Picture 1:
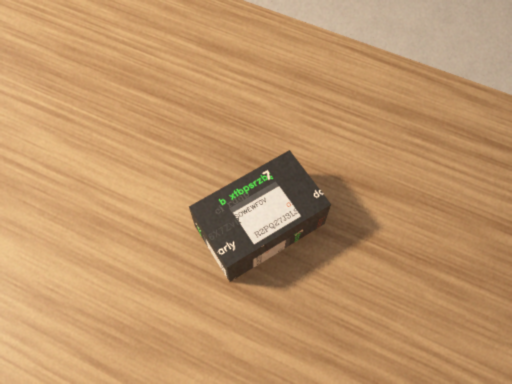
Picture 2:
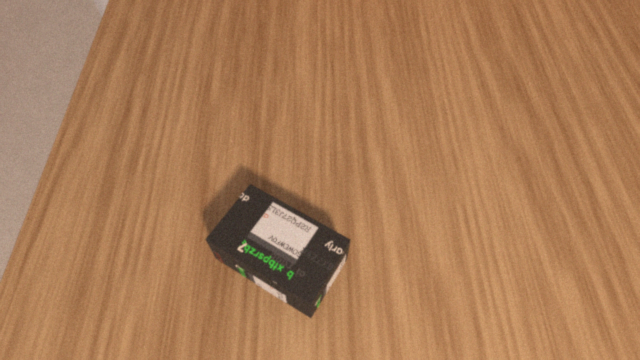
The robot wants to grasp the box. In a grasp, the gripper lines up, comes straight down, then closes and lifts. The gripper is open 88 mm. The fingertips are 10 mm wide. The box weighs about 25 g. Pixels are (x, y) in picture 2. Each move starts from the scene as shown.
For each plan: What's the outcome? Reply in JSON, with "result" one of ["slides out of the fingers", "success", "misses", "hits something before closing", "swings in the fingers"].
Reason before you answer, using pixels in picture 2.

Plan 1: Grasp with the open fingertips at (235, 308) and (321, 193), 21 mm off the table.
Way in: clear.
The fingers overlap it by 10 mm from their tips.
Width at the pads: 43 mm
Once gripped, the pads press on it head-on.
Weight: about 25 g
Center of mass: (280, 249), 2 mm horizontally from the middle of where it's gripped
The pads can hold that.
Answer: {"result": "success"}

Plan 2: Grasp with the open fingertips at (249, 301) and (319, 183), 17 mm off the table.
Way in: clear.
The fingers overlap it by 15 mm from their tips.
Width at the pads: 43 mm
Once gripped, the pads press on it head-on.
Weight: about 25 g
Center of mass: (280, 249), 1 mm horizontally from the middle of where it's gripped
The pads can hold that.
Answer: {"result": "success"}

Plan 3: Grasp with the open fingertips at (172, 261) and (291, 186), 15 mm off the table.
Way in: clear.
The fingers overlap it by 16 mm from their tips.
They meet a corner or a slope.
That's too steep for friction to hold.
Answer: {"result": "slides out of the fingers"}
